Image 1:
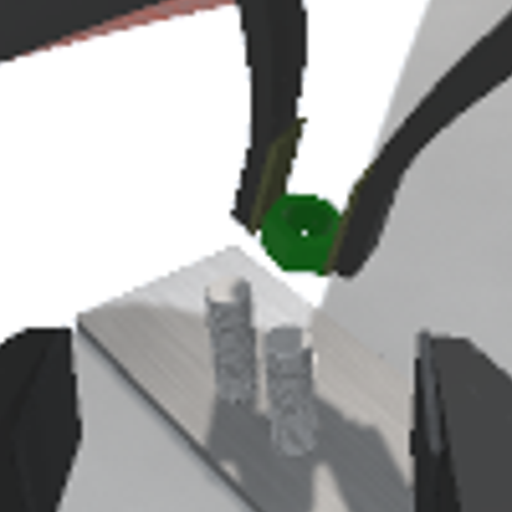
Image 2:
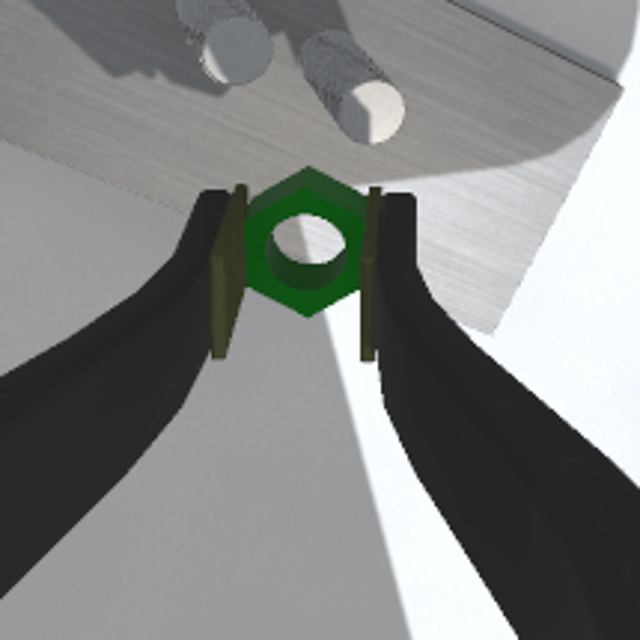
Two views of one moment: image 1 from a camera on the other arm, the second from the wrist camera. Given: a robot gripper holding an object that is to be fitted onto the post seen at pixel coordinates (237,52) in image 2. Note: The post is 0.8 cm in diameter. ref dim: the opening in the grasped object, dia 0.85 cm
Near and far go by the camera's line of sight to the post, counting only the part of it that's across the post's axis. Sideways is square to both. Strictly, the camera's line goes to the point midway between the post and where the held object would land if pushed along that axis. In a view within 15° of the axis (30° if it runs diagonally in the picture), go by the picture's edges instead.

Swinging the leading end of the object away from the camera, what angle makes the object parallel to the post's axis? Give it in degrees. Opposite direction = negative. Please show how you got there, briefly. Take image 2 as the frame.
Leading end at [311, 228]
10 mm back along its center line: [303, 265]
If it were straight, that would be at [332, 265]
The difference has a component of 12.6 px nearer to the camera
At about 8.68 px/mm, that's 12.6 / 8.68 = 1.5 mm
Its rear end leans asin(1.5 / 10) = 9° that way, so its leading end points further from the camera
Final answer: -9
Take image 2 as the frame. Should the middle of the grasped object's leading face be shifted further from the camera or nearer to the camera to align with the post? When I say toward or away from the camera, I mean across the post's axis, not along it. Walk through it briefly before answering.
Image 2: leading end at [311, 228], post at [237, 52]
Image 1: leading end at [300, 249], post at [287, 338]
Let g be the gap along the axis, d the offset away from image 2's camera, and s the offset to the right in image 2
s ≈ -2.7 mm
In image 2 it looks 20.8 mm out along the axis: 0.32 g + 0.95 d + 0.03 s = 20.8
In image 1 it looks 15.1 mm out along the axis: 0.78 g + 0.62 d + 0.01 s = 15.1
Solving: g = 2.6 mm, d = 21.1 mm
Final answer: Nearer
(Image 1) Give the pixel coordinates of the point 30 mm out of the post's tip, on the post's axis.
[277, 172]
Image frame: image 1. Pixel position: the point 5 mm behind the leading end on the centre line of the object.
[306, 227]
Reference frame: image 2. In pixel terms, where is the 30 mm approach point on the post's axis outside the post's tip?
[295, 144]
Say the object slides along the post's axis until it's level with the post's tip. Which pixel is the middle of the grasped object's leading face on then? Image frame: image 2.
[306, 219]
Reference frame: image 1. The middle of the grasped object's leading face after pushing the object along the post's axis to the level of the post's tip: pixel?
[300, 260]
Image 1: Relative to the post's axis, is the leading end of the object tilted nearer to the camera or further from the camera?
Further
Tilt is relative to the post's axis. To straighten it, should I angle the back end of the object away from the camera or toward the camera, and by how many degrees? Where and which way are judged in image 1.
Away from the camera, 9 degrees
